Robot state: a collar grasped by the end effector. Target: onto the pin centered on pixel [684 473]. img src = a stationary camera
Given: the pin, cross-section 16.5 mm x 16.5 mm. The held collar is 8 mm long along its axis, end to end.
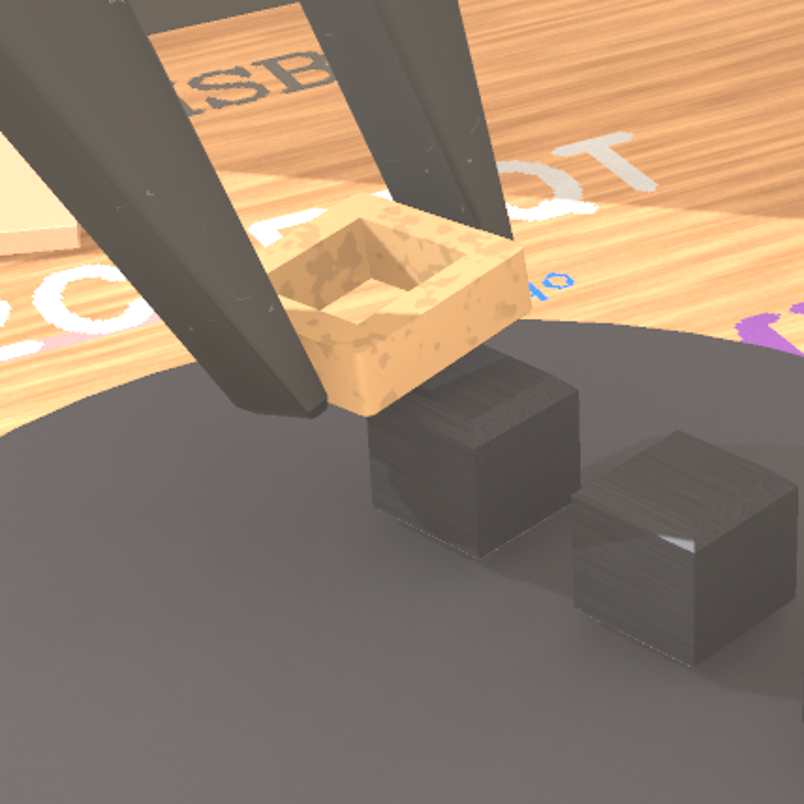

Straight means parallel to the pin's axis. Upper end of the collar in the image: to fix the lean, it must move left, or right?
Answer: right

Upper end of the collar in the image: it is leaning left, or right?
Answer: left

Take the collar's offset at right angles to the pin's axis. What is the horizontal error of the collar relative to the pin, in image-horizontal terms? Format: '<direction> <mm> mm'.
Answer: left 32.8 mm

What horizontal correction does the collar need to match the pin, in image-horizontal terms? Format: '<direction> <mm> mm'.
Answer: right 32.8 mm

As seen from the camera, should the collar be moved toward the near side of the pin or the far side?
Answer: near

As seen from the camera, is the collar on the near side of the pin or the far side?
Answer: far
